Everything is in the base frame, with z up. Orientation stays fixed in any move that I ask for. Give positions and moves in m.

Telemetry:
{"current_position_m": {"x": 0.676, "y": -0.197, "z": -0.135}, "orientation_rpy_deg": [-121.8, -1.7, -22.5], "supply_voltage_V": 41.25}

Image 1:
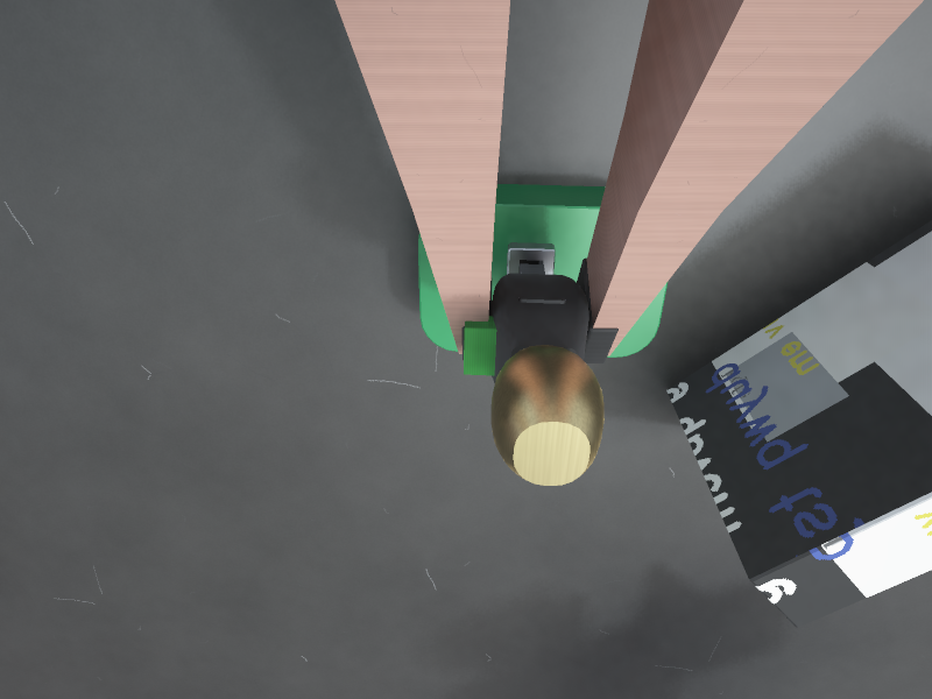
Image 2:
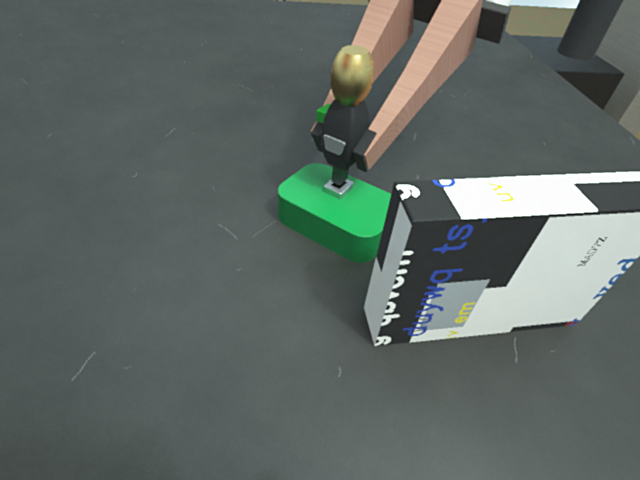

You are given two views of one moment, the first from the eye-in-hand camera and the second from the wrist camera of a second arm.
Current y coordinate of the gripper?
-0.197 m
